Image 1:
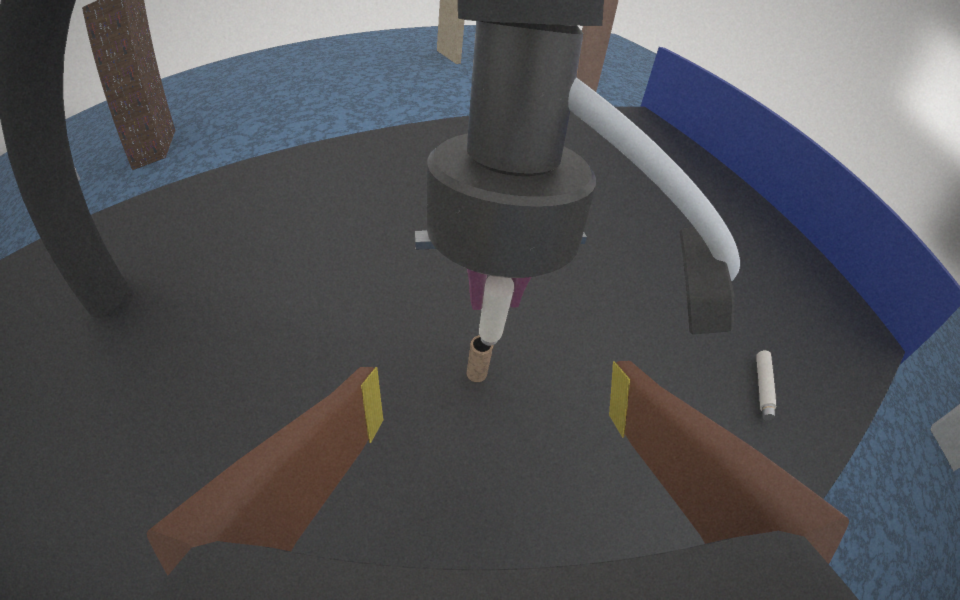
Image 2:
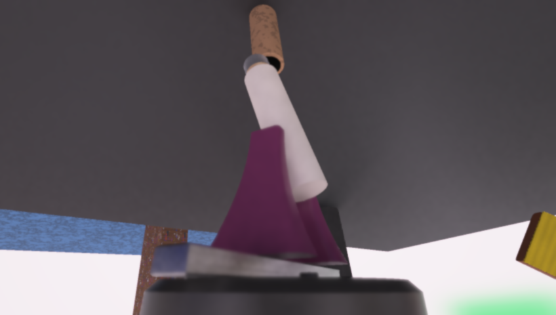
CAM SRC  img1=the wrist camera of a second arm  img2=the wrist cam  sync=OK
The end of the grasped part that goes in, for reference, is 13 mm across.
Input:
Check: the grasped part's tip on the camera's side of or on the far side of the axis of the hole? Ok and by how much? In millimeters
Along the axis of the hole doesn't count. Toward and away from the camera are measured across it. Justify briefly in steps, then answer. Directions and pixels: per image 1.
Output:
Image 1: leading end at (489, 337), hole at (482, 344)
Image 2: leading end at (255, 64), hole at (268, 66)
Let g be the gap along the axis, d the offset away from image 1's camera, and s the offset to the right in image 1
s ≈ 4.4 mm
In image 1 it looks 5.8 mm out along the axis: 0.57 g + 0.82 d - 0.01 s = 5.8
In image 2 it looks -6.6 mm across the axis (right is positive): -0.99 d - 0.12 s = -6.6
Solving: g = 1.4 mm, d = 6.1 mm
So: far side, 6.1 mm
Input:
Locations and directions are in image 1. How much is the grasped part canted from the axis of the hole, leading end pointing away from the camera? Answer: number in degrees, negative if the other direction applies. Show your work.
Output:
Leading end at (489, 337)
50 mm back along its center line: (495, 305)
If it were straight, that would be at (498, 292)
The difference has a component of 12.0 px towards the camera
At about 1.19 px/mm, that's 12.0 / 1.19 = 10.1 mm
Its tail end leans asin(10.1 / 50) = 12° that way, so its leading end points away from the camera
So: 12
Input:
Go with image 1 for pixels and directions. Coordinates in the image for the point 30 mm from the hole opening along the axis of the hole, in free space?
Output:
(486, 319)
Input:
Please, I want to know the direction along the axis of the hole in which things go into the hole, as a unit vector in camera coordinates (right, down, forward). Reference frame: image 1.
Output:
[-0.10, 0.64, 0.76]
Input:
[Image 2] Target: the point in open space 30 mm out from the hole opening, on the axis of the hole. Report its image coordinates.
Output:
(274, 110)
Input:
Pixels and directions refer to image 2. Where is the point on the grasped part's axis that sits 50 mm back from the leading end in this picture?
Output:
(285, 139)
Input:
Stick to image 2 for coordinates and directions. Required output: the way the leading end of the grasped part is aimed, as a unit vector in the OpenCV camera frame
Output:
[-0.30, -0.81, 0.51]
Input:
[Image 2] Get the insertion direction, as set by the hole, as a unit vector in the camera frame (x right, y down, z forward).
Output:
[-0.10, -0.86, 0.50]
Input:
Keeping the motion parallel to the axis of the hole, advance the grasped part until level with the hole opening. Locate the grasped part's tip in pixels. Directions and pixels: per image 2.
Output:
(255, 62)
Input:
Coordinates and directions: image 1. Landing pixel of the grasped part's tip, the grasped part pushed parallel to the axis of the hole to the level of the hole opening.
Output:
(489, 338)
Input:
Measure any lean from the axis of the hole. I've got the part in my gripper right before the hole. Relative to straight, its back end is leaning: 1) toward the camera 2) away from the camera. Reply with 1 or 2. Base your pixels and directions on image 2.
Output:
1
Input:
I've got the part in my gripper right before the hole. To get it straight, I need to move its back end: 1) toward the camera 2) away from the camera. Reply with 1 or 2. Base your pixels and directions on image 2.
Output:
2
